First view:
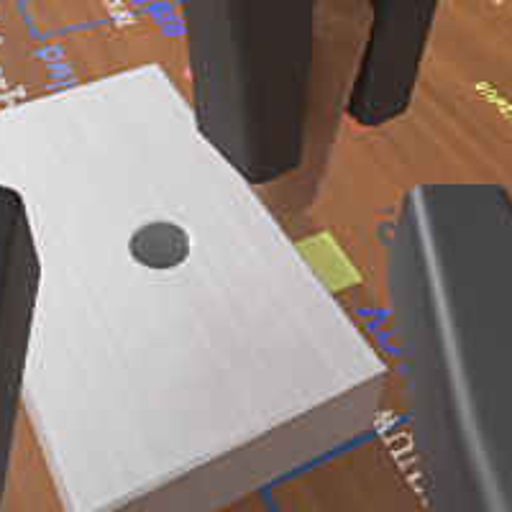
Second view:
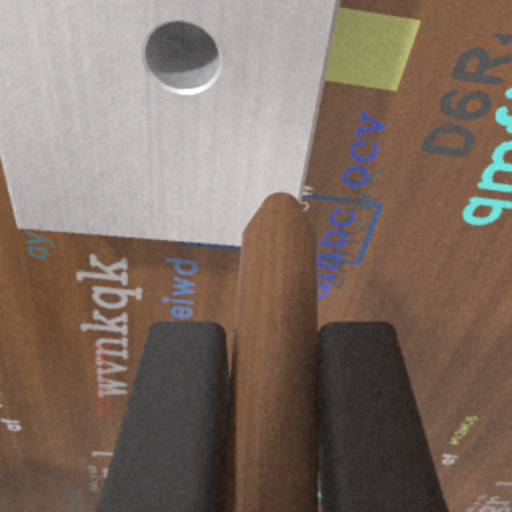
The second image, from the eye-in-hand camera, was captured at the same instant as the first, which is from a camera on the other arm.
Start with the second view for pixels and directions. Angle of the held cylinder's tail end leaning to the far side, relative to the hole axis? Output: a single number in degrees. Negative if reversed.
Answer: 10
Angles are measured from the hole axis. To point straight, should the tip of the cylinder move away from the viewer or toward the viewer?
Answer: away
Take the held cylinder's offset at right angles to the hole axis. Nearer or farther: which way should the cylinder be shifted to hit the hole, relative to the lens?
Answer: Nearer
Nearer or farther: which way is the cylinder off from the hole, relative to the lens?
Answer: Farther
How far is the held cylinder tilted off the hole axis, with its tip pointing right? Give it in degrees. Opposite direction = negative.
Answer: 1
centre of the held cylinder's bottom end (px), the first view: (281, 205)
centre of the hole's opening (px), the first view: (161, 243)
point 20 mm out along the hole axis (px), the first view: (158, 167)
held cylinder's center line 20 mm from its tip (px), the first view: (299, 134)
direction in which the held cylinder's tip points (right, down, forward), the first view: [-0.08, 0.65, 0.75]
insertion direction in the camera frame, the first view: [-0.01, 0.77, 0.64]
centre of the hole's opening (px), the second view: (182, 58)
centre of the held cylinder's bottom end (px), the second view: (281, 202)
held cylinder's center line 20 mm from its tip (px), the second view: (276, 321)
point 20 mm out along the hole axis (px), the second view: (165, 136)
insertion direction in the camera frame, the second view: [0.00, -0.71, 0.71]
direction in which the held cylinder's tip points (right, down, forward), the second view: [0.04, -0.82, 0.58]
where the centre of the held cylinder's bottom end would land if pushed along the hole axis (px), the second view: (280, 142)
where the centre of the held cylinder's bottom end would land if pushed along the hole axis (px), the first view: (275, 262)
